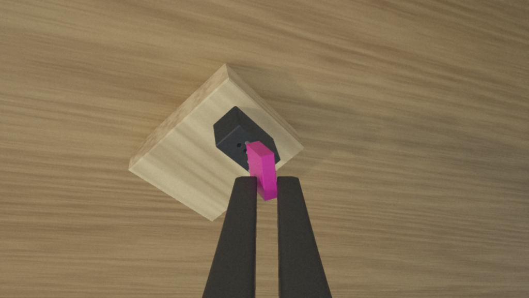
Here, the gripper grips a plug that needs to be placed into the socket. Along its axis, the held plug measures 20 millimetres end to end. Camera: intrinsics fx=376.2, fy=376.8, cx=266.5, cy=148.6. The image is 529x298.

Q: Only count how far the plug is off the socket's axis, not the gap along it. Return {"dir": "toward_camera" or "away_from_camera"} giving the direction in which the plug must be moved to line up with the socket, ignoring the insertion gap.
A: {"dir": "away_from_camera"}
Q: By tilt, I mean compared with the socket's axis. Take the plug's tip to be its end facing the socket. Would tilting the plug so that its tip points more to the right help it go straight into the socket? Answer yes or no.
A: yes
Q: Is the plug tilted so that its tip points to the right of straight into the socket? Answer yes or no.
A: no
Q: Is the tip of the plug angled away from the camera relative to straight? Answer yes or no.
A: yes
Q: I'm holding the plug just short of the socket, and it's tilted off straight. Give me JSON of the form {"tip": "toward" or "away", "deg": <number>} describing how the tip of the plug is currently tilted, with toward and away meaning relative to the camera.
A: {"tip": "away", "deg": 13}
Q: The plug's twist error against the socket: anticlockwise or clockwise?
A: The twist error is clockwise.
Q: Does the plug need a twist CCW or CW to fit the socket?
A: It needs a 40° twist CCW.
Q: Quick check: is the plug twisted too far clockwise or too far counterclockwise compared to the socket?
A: clockwise
